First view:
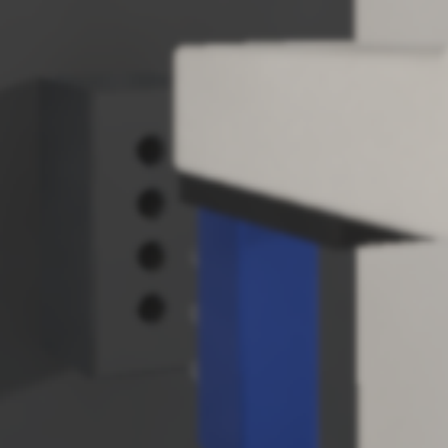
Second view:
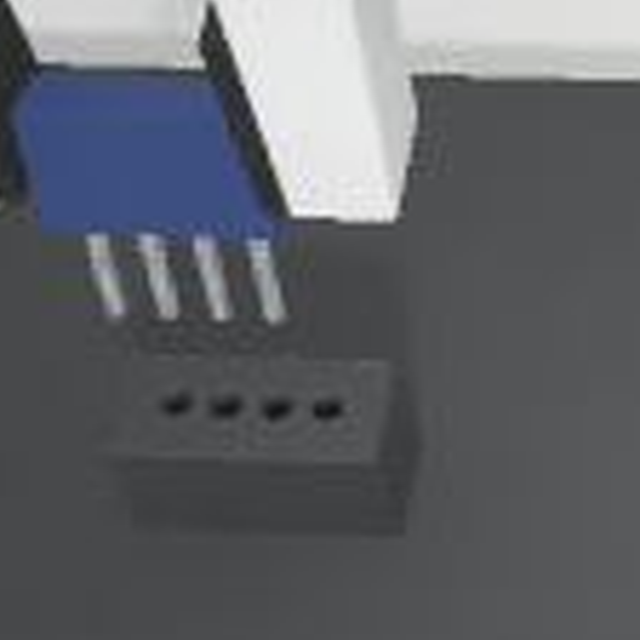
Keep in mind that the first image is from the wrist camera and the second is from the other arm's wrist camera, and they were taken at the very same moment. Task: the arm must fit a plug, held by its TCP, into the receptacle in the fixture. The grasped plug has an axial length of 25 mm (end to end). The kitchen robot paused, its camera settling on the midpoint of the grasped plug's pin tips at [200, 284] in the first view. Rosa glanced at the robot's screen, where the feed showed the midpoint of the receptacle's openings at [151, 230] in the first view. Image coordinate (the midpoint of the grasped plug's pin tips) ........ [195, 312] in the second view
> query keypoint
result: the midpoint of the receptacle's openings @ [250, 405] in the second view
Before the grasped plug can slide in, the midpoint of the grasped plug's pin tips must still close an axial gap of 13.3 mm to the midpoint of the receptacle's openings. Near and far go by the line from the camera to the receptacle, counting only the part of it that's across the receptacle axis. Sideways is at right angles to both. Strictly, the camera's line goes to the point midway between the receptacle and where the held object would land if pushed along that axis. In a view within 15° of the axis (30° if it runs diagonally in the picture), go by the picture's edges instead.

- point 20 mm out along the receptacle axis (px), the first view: [247, 269]
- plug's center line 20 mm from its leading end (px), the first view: [261, 337]
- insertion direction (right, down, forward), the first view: [-0.37, 0.00, 0.93]
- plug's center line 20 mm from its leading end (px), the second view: [150, 140]
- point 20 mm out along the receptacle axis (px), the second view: [201, 279]
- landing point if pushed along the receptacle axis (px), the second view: [229, 393]
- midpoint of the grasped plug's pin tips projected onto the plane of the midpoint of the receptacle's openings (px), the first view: [139, 257]

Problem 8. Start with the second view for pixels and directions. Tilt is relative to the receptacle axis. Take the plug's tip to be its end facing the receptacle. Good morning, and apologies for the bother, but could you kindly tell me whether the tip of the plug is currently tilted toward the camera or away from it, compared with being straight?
Toward

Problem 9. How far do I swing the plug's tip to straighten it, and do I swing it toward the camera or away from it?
11°, away from the camera

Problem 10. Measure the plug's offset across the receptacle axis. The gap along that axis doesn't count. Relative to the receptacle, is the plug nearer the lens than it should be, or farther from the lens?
Farther

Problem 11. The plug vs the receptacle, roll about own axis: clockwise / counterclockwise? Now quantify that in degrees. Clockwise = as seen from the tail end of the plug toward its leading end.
0°

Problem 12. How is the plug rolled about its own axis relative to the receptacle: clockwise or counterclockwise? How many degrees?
0°

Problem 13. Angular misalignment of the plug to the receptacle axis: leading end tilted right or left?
left
